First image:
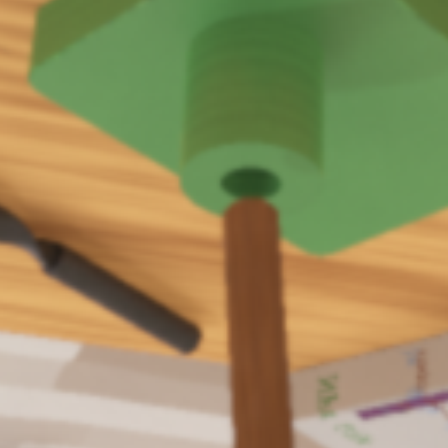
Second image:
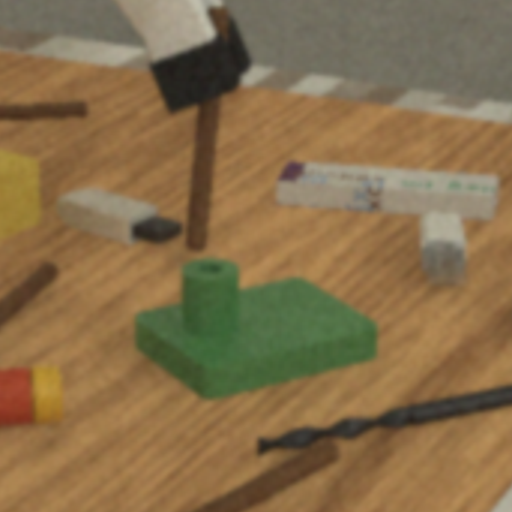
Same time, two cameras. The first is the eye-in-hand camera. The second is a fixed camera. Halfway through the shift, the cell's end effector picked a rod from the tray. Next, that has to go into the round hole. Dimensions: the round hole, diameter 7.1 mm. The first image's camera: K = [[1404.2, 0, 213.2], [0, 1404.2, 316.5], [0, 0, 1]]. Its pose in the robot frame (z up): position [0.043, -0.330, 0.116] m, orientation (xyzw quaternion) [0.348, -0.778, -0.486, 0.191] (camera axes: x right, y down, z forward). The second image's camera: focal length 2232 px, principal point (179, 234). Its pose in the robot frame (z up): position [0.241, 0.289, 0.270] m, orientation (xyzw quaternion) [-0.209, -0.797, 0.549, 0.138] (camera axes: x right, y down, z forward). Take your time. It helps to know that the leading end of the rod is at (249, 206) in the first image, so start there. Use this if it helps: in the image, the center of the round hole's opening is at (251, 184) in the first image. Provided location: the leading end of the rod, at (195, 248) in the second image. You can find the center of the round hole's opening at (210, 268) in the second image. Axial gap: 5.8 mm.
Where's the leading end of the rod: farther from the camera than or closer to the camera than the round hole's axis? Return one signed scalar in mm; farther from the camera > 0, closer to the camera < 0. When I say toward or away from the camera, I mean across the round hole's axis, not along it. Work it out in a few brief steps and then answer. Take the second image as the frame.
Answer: The second image: tip at (195, 248), round hole at (210, 268)
The first image: tip at (249, 206), round hole at (251, 184)
Let g be the gap along the axis, d the offset away from the second image's camera, and s the offset to the right in the second image
s ≈ -4.4 mm
In the second image it looks 5.7 mm out along the axis: 0.93 g + 0.37 d = 5.7
In the first image it looks -0.1 mm across the axis (right is positive): 0.97 d + 0.23 s = -0.1
Solving: g = 5.8 mm, d = 0.9 mm
=> 0.9
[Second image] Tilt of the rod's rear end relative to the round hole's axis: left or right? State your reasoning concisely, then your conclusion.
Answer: Tip at (195, 248)
50 mm back along its center line: (211, 81)
If it were straight, that would be at (193, 83)
The difference has a component of 17.6 px right
At about 3.53 px/mm, that's 17.6 / 3.53 = 5.0 mm
Its rear end leans asin(5.0 / 50) = 6° that way, so its tip points left
=> right
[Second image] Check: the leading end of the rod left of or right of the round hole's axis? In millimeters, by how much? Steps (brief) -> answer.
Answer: Tip at (195, 248), round hole at (210, 268)
Gap along the axis ≈ 5.8 mm
Pushed straight in, it lands at (195, 267)
Its miss has a component of 14.9 px left
Scale that way ≈ 3.43 px/mm
Offset = 14.9 / 3.43 = 4.3 mm
=> left, 4.3 mm
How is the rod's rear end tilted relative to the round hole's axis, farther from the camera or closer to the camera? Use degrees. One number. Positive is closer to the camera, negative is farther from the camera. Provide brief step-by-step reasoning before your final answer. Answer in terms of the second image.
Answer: If it were straight, the rod would be seen about 69° from end-on
It's seen about 72° from end-on
Its rear end leans 72 - 69 = 3° farther from the camera, so its tip points closer to the camera
=> -3
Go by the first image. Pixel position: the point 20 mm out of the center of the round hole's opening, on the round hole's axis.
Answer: (246, 338)
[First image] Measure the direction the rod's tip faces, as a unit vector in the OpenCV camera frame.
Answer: [-0.04, -0.92, 0.38]
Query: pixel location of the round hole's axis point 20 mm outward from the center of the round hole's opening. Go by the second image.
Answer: (209, 203)
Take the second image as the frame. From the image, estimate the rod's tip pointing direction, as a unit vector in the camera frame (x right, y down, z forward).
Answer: [-0.09, 0.95, 0.30]
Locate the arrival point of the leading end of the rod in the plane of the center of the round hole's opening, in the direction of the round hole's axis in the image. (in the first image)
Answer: (251, 162)
